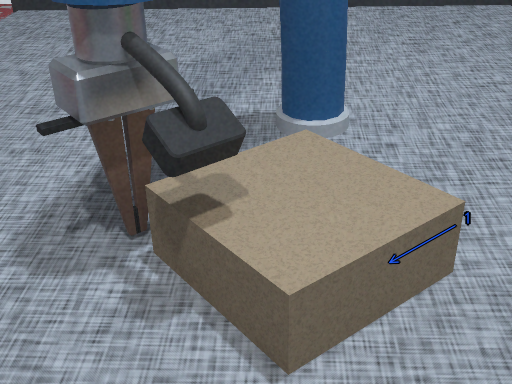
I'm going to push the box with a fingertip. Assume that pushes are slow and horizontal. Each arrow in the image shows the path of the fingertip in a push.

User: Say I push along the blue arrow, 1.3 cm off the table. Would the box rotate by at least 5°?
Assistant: Yes.
